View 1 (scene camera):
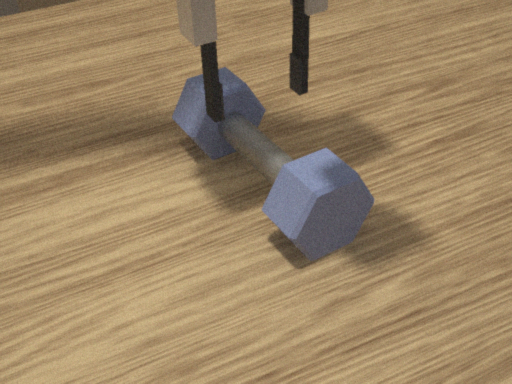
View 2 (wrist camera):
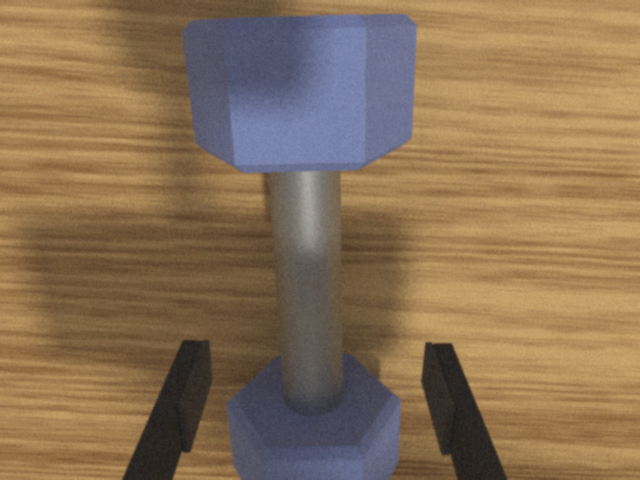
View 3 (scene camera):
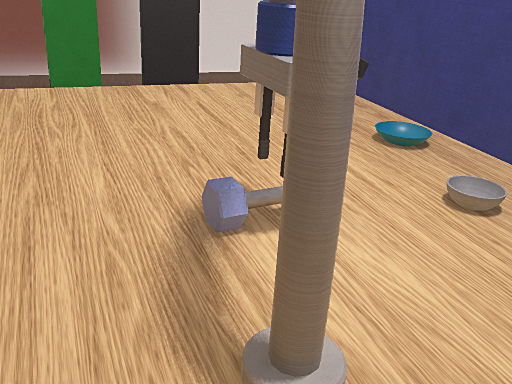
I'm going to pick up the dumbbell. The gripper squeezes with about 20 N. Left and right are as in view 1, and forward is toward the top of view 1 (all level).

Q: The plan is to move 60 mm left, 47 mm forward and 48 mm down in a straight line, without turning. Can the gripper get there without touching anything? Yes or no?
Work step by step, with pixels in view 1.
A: Path of the gripper's tip: (258, 103) to (186, 125)
Height above the table: 76 mm to 29 mm
After 57 mm, a finger hits the dumbbell at (240, 90).
Answer: No
